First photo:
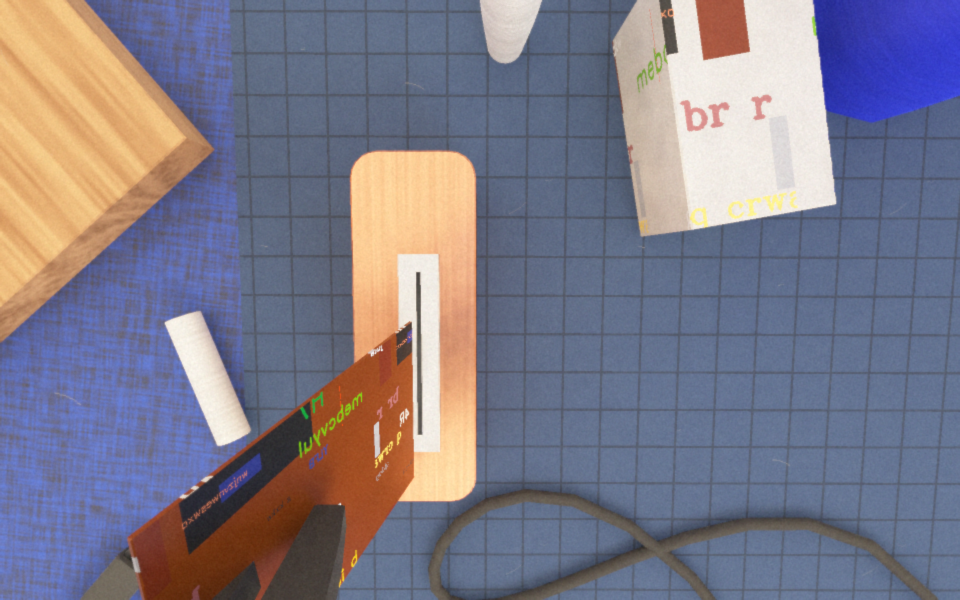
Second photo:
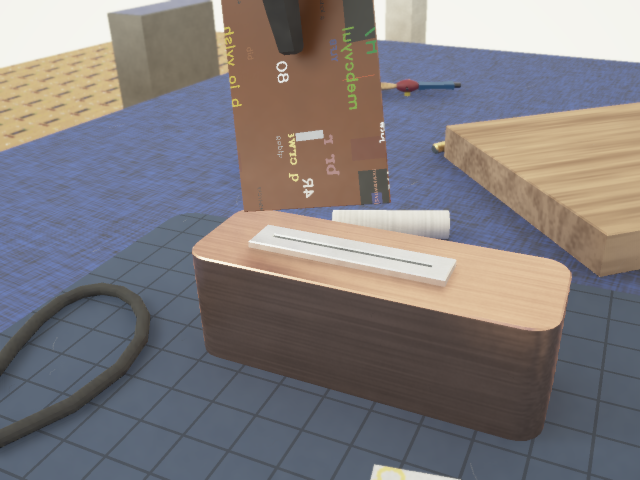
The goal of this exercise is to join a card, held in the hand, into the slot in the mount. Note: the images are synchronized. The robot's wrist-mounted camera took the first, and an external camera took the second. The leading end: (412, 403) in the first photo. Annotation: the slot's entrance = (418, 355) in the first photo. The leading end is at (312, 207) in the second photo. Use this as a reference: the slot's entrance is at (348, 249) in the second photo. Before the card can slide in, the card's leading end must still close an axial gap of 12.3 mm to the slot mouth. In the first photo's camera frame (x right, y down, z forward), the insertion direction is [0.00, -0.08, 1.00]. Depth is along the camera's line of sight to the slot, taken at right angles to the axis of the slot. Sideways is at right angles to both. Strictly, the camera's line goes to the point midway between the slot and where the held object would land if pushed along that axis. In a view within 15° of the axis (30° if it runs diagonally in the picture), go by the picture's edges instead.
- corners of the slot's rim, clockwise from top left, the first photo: (415, 274), (420, 274), (422, 433), (417, 433)
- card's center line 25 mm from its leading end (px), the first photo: (371, 449)
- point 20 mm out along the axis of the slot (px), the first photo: (410, 368)
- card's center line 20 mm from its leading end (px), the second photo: (306, 144)
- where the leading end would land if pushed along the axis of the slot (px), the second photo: (314, 241)
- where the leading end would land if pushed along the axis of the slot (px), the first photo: (417, 392)

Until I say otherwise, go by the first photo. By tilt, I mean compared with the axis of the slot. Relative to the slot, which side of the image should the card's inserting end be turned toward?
Left

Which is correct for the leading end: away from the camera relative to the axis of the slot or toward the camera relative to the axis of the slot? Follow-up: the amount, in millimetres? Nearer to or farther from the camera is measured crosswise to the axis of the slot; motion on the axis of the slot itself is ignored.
11.4 mm away

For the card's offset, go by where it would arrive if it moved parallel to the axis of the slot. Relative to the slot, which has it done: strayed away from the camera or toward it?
away

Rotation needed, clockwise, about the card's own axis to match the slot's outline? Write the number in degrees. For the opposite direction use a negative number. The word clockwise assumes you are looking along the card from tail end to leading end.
-3.9

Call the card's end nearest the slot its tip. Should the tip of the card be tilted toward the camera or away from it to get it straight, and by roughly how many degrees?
Away from the camera, 19.6°

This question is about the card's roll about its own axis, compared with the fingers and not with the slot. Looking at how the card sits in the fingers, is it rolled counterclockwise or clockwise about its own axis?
clockwise
